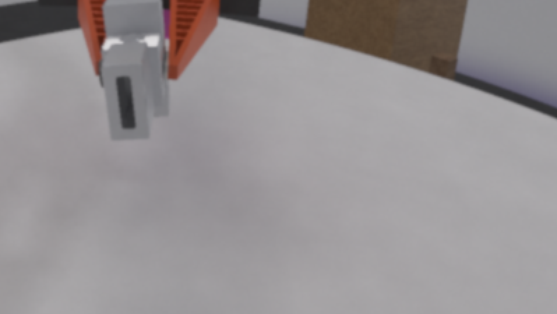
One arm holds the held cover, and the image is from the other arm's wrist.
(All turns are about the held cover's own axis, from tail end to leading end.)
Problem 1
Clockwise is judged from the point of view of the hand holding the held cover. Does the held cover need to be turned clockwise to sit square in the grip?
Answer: no
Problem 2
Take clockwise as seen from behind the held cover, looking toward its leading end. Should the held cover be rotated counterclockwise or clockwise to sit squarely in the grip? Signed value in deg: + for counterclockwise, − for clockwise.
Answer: 7.7
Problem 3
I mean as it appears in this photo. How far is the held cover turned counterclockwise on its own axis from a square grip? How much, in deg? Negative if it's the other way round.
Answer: 7.7
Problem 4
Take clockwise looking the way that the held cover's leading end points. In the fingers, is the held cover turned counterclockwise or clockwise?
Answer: clockwise
